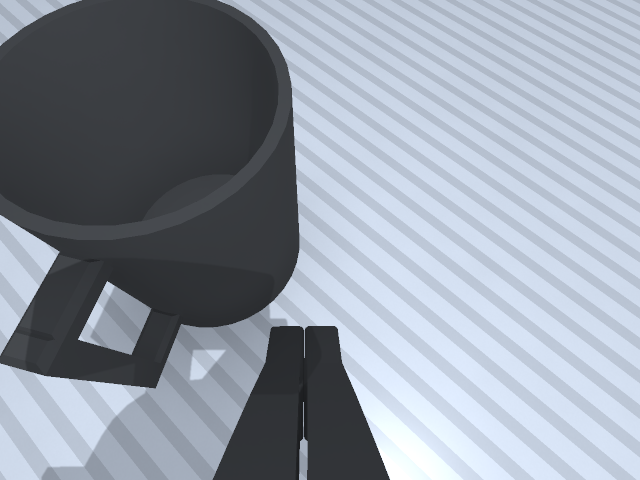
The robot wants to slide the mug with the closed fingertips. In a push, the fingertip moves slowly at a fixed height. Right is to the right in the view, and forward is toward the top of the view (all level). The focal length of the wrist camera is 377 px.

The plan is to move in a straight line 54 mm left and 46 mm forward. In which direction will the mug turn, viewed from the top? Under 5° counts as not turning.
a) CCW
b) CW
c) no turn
b
